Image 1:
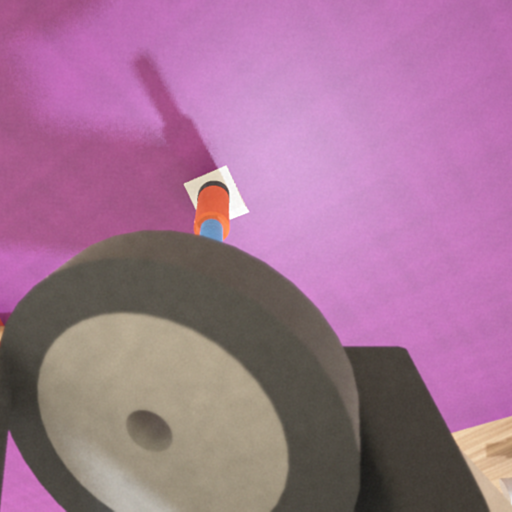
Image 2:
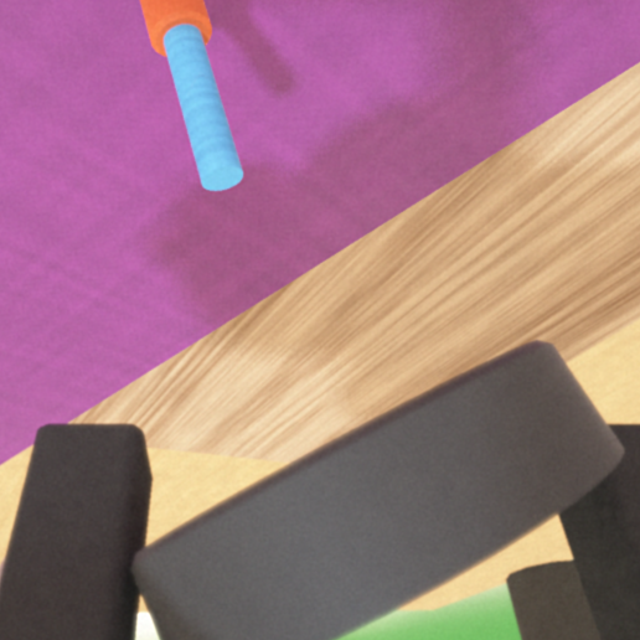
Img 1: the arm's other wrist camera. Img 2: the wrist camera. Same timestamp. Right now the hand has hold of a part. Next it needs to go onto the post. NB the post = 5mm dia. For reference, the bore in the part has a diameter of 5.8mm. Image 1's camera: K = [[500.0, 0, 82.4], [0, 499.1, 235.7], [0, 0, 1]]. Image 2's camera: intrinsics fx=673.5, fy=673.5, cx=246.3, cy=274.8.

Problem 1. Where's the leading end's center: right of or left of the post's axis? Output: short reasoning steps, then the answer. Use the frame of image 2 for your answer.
Leading end at (338, 450), post at (222, 178)
Gap along the axis ≈ 33.0 mm
Pushed straight on, it lands at (251, 168)
Its miss has a component of 30.6 px right
Scale that way ≈ 8.64 px/mm
Offset = 30.6 / 8.64 = 3.5 mm
Answer: Right

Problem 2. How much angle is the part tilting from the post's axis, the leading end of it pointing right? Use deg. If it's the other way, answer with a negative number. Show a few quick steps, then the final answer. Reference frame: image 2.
Leading end at (338, 450)
10 mm back along its center line: (391, 550)
If it were straight, that would be at (372, 558)
The difference has a component of 21.8 px right
At about 10.97 px/mm, that's 21.8 / 10.97 = 2.0 mm
Its rear end leans asin(2.0 / 10) = 12° that way, so its leading end points left
Answer: -12

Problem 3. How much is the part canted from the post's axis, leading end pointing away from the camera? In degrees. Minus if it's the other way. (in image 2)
-4
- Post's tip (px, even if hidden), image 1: (208, 270)
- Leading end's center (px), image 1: (175, 381)
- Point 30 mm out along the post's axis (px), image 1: (202, 366)
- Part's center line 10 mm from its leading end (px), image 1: (150, 427)
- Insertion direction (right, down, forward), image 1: [0.25, -0.38, 0.89]
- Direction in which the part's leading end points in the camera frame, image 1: [0.45, -0.31, 0.84]
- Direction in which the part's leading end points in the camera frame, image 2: [-0.45, -0.84, 0.31]
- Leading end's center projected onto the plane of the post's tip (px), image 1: (190, 272)

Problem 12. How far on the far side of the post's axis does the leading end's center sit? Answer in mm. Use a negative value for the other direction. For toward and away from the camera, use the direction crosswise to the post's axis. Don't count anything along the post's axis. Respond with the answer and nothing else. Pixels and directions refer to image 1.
0.9

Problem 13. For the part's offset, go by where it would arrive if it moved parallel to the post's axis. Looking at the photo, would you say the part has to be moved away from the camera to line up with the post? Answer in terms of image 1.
No
